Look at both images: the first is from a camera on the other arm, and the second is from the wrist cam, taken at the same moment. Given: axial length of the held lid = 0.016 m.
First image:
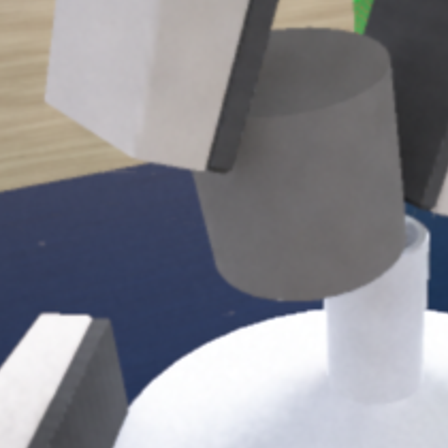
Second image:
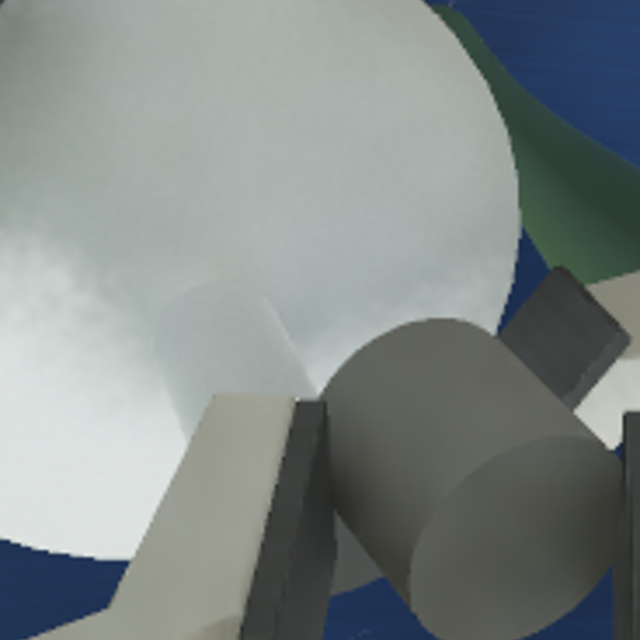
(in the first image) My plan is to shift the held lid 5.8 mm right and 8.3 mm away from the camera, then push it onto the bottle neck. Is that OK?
Not yet. Tilt the held lid's back end 6.2° right and 5.1° away from the camera, pivoting on its leading end. Then make that move, and push it straight on.
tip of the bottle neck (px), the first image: (375, 232)
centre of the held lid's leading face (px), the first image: (312, 246)
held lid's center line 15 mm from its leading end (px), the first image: (283, 79)
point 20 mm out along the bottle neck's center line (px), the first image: (376, 15)
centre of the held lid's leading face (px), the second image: (412, 419)
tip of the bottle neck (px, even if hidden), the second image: (271, 458)
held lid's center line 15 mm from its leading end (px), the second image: (518, 537)
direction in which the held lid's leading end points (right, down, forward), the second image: [-0.53, -0.55, 0.65]
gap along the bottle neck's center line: 2.8 mm
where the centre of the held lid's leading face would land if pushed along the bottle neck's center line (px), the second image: (399, 397)
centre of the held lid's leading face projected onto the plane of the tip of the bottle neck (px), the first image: (313, 275)
